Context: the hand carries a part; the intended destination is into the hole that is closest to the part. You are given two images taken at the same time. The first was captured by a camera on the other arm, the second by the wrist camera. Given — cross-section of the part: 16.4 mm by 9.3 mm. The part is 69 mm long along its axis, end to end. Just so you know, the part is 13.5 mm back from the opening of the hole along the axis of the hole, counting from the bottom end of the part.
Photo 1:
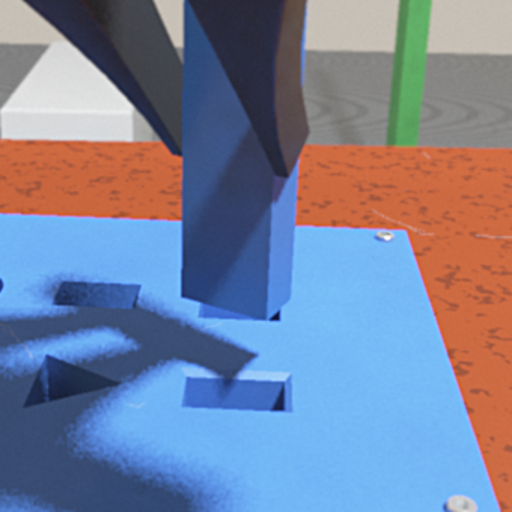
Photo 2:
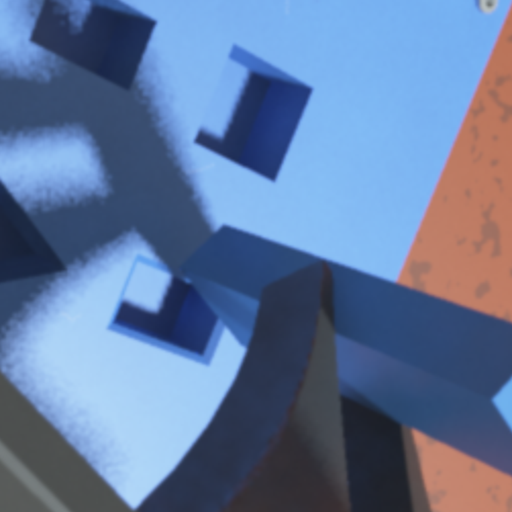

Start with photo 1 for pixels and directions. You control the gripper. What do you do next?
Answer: Turn the part 26 degrees counterclockwise, as seen from its rear end. Shift the part 7 mm closer to the camera. Then guide it straight in.
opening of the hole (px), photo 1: (234, 389)
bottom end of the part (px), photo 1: (235, 298)
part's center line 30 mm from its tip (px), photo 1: (241, 130)
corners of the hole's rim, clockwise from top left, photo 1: (186, 371), (285, 375), (285, 408), (181, 403)
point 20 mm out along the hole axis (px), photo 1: (238, 282)
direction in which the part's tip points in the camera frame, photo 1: [-0.03, 0.93, 0.37]
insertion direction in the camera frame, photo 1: [-0.03, 0.93, 0.37]
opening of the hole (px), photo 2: (174, 311)
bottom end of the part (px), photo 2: (232, 285)
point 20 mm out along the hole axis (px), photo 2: (237, 342)
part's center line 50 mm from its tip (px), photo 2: (441, 372)
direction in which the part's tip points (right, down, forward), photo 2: [-0.55, -0.26, 0.79]
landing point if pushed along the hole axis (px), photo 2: (189, 267)
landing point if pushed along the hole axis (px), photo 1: (233, 366)
